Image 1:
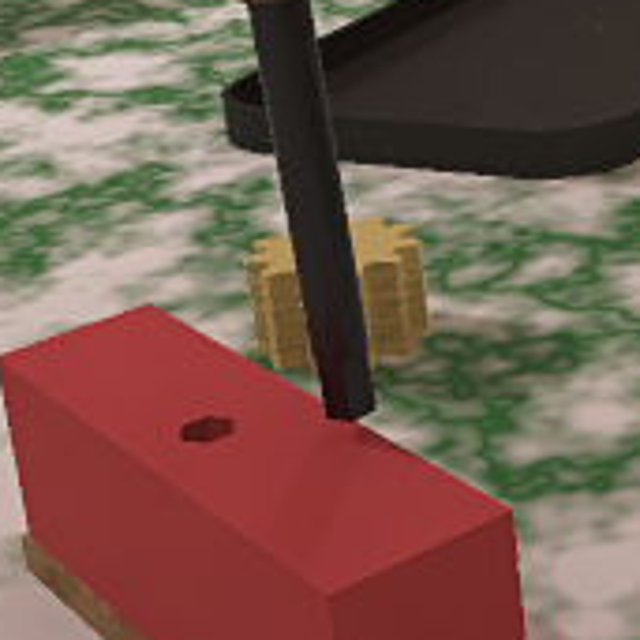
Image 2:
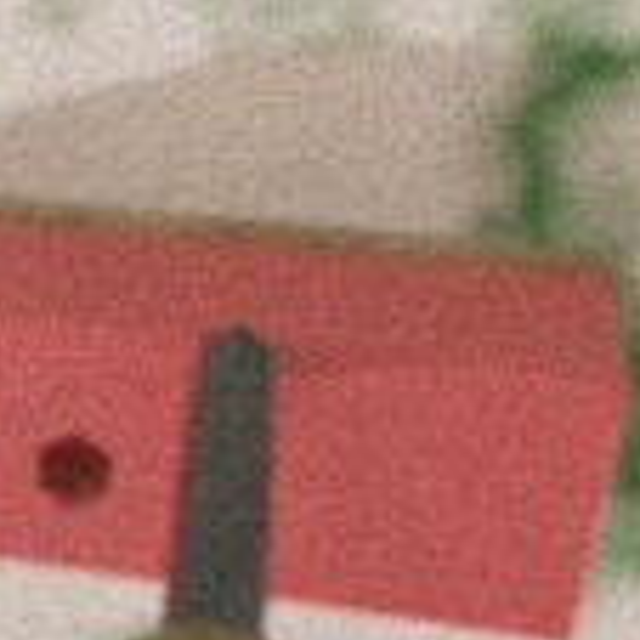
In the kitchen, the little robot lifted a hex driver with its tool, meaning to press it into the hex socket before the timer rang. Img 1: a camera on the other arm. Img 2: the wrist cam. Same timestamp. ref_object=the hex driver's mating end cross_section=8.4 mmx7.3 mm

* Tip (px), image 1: (351, 409)
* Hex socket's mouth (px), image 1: (207, 429)
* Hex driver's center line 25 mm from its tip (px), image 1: (324, 256)
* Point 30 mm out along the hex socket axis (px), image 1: (178, 240)
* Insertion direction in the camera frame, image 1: [0.11, 0.95, 0.30]
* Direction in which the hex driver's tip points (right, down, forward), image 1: [0.14, 0.91, 0.39]
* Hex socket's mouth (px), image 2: (73, 471)
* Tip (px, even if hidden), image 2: (234, 357)
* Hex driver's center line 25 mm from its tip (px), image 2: (225, 470)
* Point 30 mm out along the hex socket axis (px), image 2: (26, 588)
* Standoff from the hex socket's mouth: 2.5 mm
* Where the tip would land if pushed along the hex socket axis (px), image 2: (236, 349)
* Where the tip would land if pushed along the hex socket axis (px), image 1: (353, 424)

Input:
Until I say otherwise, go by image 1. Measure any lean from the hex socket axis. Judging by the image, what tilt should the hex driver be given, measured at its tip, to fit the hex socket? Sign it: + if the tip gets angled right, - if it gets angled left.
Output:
-3°

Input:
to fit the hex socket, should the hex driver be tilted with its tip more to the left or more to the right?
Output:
left

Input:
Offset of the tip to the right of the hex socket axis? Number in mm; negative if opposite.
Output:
+21.1

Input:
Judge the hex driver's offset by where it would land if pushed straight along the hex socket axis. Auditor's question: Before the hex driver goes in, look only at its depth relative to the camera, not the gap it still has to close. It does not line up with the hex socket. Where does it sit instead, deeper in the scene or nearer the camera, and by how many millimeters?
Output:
Nearer the camera, 5.8 mm

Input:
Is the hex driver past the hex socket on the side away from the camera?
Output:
No

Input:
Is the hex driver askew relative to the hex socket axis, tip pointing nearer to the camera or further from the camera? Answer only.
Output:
Further

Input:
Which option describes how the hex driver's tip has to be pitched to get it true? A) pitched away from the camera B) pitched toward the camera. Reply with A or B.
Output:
B

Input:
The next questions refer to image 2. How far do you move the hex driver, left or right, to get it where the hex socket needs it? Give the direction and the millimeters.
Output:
11.8 mm left

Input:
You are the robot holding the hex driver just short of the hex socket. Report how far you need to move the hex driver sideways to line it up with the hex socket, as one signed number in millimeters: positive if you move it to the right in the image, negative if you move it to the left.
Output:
-11.8 mm

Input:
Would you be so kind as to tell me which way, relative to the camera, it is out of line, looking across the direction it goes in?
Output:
Toward the camera

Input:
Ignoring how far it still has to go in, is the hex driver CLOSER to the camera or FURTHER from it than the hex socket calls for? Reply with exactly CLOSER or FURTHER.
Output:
CLOSER
